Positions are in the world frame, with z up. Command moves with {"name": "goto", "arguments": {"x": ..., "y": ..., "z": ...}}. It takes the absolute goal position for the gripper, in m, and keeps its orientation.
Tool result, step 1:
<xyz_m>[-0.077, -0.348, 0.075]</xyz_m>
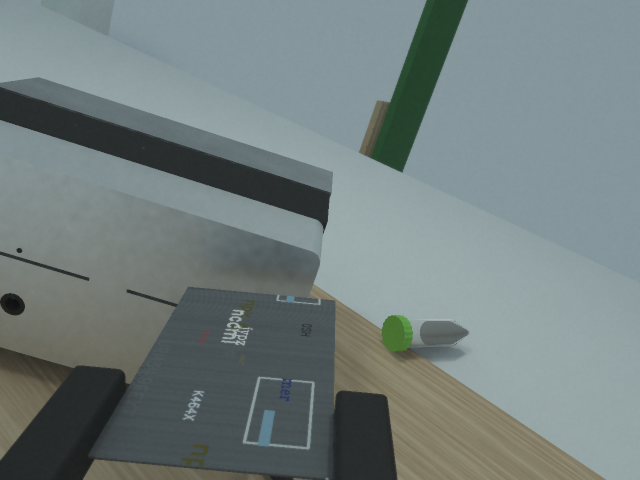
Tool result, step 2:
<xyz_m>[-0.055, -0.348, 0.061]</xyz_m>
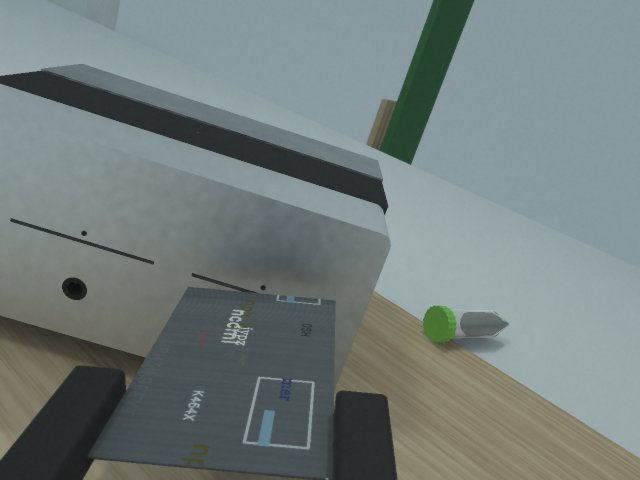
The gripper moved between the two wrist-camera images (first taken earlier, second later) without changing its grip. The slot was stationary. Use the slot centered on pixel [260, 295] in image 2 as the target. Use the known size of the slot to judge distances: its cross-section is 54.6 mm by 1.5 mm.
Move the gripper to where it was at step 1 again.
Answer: {"name": "goto", "arguments": {"x": -0.077, "y": -0.348, "z": 0.075}}
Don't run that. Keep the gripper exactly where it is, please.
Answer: {"name": "goto", "arguments": {"x": -0.055, "y": -0.348, "z": 0.061}}
